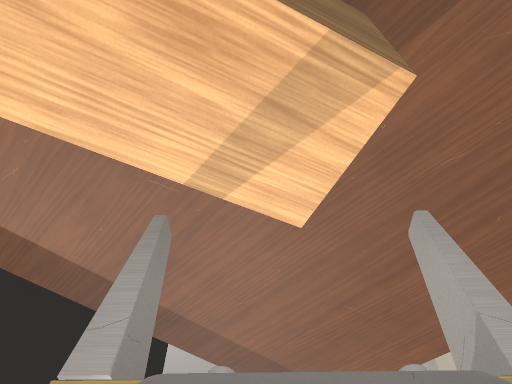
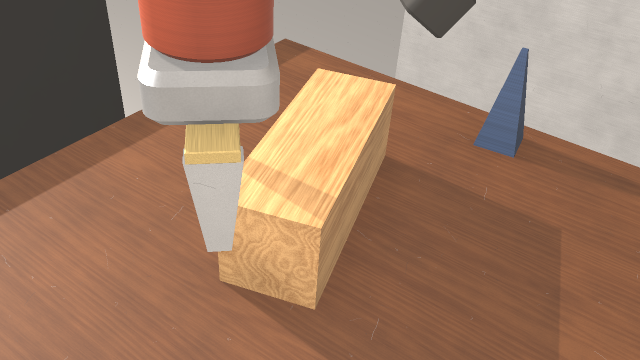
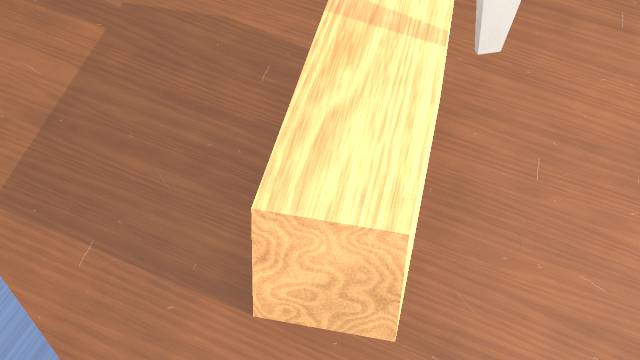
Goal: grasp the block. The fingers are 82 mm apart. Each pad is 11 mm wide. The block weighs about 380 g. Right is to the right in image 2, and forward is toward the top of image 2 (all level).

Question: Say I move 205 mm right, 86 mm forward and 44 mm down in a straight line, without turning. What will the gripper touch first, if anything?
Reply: The block
